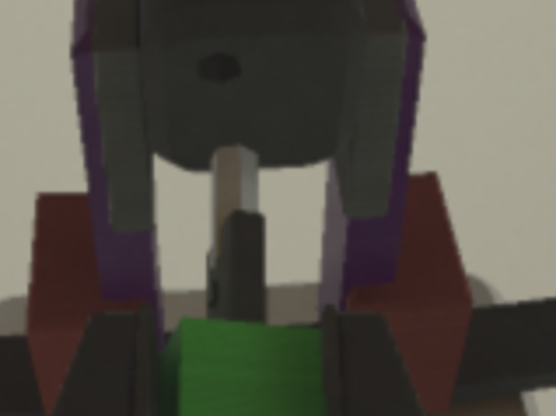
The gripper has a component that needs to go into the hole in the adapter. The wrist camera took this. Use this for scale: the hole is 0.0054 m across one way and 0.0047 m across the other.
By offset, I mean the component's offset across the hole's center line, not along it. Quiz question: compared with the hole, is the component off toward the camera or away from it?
Away from it

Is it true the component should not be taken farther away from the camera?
Yes

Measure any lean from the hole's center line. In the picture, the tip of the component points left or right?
right

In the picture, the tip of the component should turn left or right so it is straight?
left

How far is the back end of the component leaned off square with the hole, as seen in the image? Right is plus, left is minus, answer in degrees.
-4°

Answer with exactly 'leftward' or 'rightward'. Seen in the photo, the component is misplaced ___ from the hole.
rightward

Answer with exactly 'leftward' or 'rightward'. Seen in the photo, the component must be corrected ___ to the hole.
leftward

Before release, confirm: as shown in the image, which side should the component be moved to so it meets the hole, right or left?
Left

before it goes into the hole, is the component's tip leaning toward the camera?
yes
